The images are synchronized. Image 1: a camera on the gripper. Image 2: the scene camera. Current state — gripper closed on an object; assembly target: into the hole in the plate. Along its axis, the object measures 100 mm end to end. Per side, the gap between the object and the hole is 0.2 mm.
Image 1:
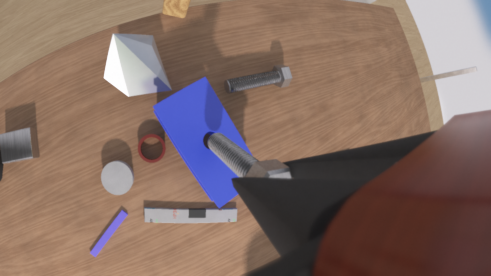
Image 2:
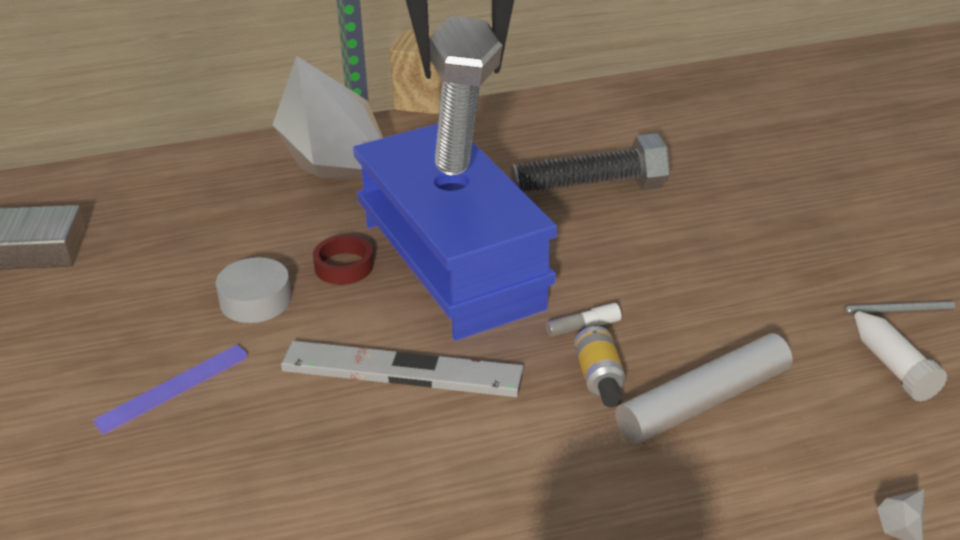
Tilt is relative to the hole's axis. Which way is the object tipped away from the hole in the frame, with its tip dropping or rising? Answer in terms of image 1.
rising
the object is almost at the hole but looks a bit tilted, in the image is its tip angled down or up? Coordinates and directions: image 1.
its tip is angled up.
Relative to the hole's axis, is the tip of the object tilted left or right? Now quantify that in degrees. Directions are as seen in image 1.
left, 8.4 degrees
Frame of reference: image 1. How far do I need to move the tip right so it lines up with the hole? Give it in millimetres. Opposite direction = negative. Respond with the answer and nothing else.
-0.8
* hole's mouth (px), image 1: (212, 140)
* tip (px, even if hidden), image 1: (216, 141)
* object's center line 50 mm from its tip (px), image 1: (239, 161)
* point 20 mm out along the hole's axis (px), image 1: (217, 140)
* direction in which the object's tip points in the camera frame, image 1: [-0.50, -0.32, 0.81]
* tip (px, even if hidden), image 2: (451, 162)
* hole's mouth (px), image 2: (451, 181)
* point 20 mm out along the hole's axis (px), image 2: (450, 151)
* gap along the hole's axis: 13.6 mm
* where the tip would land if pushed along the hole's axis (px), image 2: (452, 182)
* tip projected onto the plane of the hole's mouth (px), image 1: (213, 141)
